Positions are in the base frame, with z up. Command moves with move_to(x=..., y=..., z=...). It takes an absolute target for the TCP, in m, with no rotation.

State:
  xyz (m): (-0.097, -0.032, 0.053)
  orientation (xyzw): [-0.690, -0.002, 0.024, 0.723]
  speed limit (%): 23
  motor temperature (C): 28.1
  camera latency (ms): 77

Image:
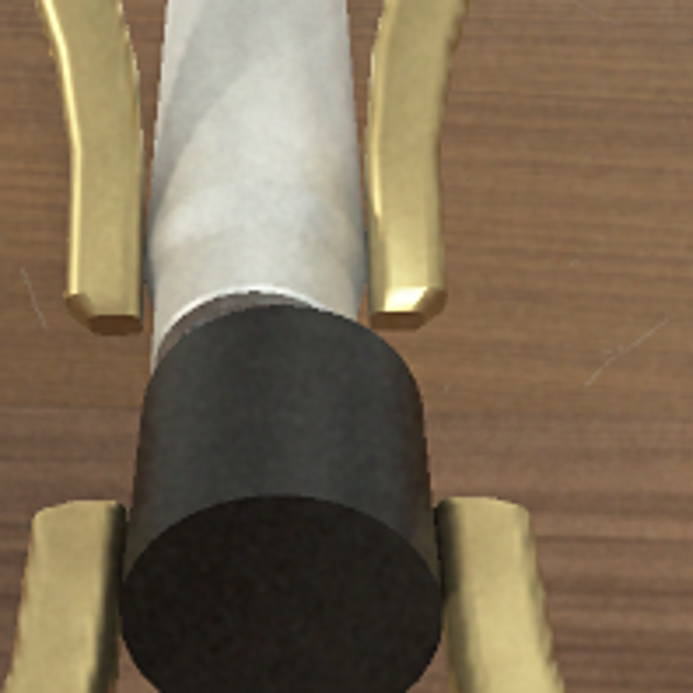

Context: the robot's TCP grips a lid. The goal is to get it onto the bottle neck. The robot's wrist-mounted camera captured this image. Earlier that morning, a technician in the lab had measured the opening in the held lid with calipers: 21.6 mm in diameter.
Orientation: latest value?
[-0.690, -0.002, 0.024, 0.723]
